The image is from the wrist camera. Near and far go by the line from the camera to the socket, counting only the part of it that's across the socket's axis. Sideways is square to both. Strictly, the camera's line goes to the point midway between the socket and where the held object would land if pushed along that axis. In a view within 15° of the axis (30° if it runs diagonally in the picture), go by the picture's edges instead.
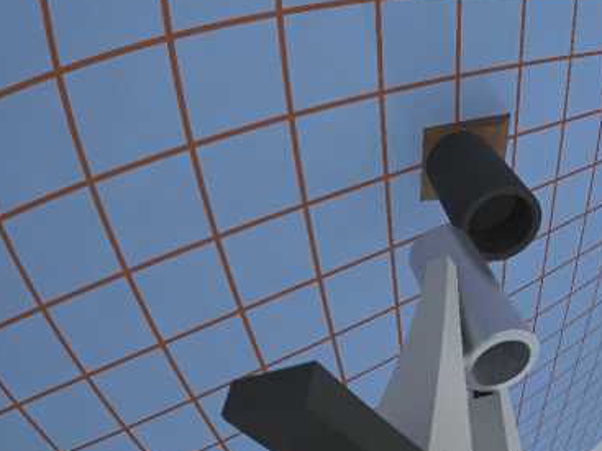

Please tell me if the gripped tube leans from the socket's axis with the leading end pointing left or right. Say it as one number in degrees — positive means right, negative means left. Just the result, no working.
-3.1

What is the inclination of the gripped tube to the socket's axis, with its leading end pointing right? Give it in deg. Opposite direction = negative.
-3.1

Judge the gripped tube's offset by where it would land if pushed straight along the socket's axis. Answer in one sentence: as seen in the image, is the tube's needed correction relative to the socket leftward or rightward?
Its needed correction is rightward.

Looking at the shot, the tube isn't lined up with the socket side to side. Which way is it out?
Left

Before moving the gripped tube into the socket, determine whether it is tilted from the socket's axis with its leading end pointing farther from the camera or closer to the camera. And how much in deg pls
Farther, 0.2°
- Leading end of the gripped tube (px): (440, 254)
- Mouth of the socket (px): (502, 226)
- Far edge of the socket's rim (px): (513, 249)
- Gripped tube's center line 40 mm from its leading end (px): (491, 346)
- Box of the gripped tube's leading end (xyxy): [408, 225, 471, 281]
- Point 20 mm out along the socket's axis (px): (528, 264)
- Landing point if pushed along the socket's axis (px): (439, 252)
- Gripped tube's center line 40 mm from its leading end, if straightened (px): (483, 351)
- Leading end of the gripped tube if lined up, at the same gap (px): (503, 228)
